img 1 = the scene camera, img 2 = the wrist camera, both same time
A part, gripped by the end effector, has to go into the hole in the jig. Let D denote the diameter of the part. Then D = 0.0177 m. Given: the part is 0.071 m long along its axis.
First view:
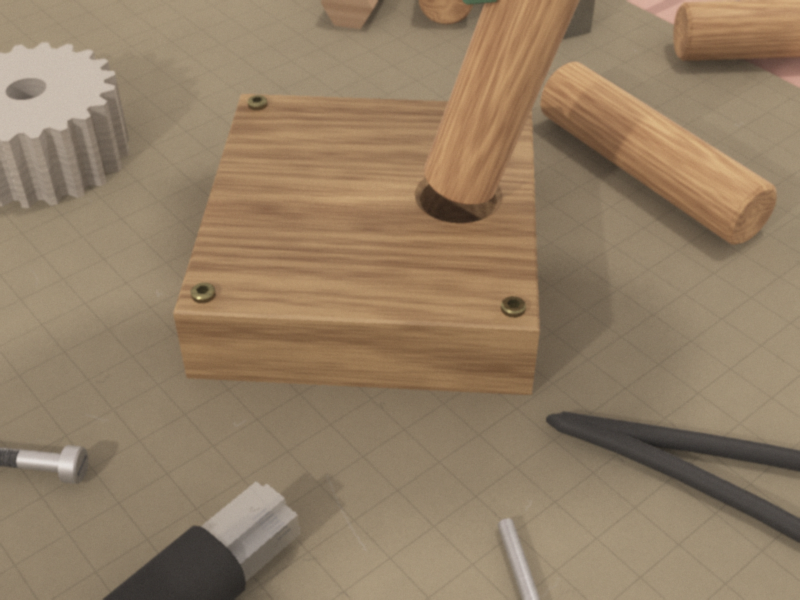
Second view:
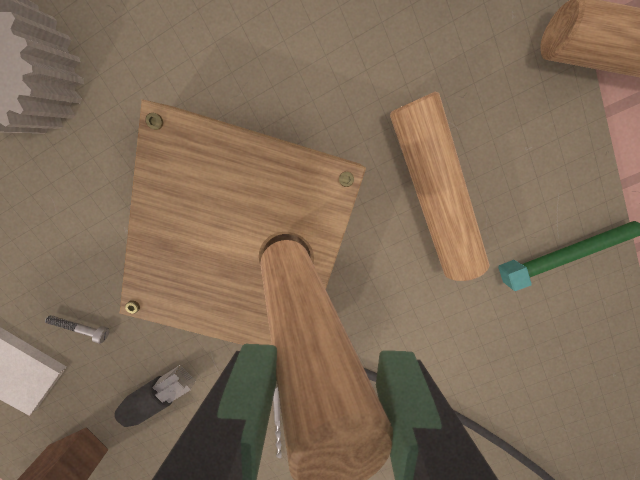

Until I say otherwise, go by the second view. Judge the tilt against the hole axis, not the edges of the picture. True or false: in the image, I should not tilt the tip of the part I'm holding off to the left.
True
